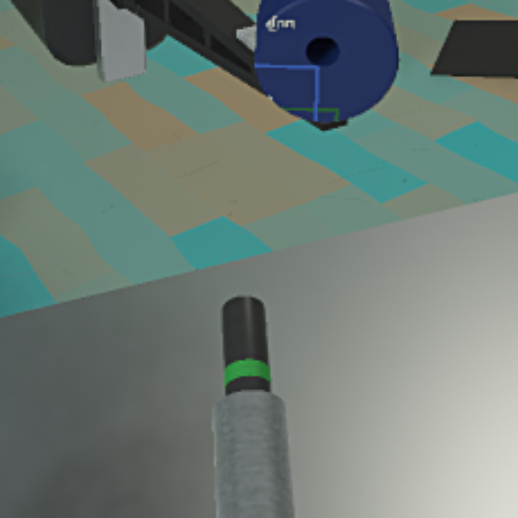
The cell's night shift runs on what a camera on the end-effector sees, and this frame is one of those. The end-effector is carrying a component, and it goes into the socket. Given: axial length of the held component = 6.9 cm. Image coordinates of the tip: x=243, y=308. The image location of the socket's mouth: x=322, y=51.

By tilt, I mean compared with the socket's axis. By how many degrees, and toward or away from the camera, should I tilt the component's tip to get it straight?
14.6 degrees, away from the camera.

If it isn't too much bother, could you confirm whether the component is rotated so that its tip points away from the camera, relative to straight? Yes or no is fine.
No

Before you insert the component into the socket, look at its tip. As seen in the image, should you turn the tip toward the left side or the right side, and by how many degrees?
The right side, 4.8 degrees

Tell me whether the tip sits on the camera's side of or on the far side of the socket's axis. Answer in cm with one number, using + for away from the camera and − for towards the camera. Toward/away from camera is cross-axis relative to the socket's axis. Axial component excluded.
-0.1

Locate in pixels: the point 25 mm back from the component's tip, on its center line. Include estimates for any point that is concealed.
x=255, y=509

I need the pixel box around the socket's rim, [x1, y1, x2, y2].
[305, 36, 339, 66]

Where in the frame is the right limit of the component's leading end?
x=265, y=306

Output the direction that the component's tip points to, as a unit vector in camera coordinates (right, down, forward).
[-0.06, -0.65, 0.75]

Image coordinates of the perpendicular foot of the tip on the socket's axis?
x=337, y=312

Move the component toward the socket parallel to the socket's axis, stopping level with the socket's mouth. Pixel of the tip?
x=258, y=49

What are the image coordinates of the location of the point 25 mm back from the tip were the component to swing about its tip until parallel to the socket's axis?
x=233, y=474
